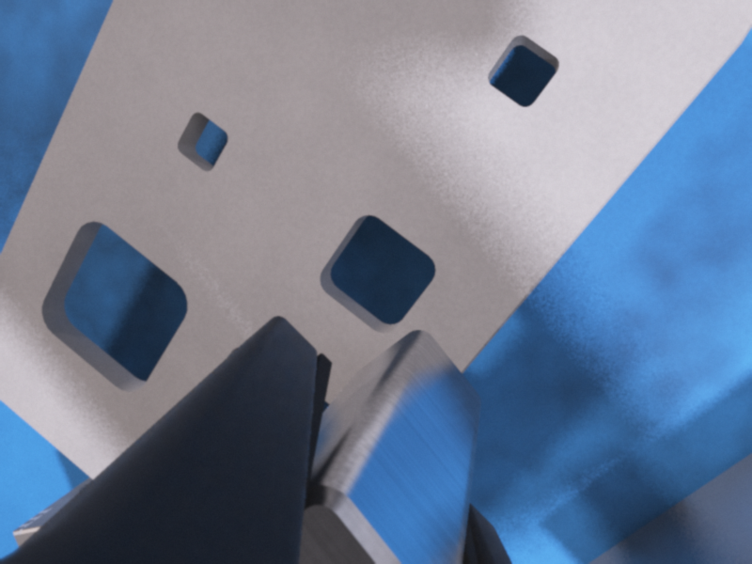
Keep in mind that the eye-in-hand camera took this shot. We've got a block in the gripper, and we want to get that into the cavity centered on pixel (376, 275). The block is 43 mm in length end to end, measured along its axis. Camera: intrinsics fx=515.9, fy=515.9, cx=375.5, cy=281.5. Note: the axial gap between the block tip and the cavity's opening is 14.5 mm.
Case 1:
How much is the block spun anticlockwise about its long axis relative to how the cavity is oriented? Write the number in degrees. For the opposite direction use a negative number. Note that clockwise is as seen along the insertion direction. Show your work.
Across its leading end, its midline runs from x=387, y=355 to x=443, y=425
Matched to the cavity, that would run from x=379, y=363 to x=451, y=419
So it's rolled about 14° clockwise
Answer: -14

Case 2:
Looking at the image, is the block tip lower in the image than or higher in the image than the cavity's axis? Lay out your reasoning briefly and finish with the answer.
Leading end at x=415, y=390, cavity at x=376, y=275
Gap along the axis ≈ 14.5 mm
Pushed straight in, it lands at x=429, y=359
Its miss has a component of 81.3 px toward the bottom of the picture
Scale that way ≈ 5.45 px/mm
Offset = 81.3 / 5.45 = 14.9 mm
Answer: lower

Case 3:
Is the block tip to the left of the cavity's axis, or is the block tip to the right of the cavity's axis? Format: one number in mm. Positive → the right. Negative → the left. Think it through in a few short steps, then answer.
Leading end at x=415, y=390, cavity at x=376, y=275
Gap along the axis ≈ 14.5 mm
Pushed straight in, it lands at x=429, y=359
Its miss has a component of 54.1 px to the right
Scale that way ≈ 5.53 px/mm
Offset = 54.1 / 5.53 = 9.8 mm
Answer: +9.8

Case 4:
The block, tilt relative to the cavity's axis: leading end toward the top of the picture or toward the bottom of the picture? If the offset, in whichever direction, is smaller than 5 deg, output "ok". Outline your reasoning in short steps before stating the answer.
Leading end at x=415, y=390
30 mm back along its center line: x=362, y=510
If it were straight, that would be at x=362, y=510
The difference has a component of 0.0 px toward the top of the picture
At about 9.36 px/mm, that's 0.0 / 9.36 = 0.0 mm
Its back end leans asin(0.0 / 30) = 0° that way
Answer: ok

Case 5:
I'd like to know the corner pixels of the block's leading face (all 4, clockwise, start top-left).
x=354, y=380, x=421, y=330, x=479, y=402, x=409, y=448
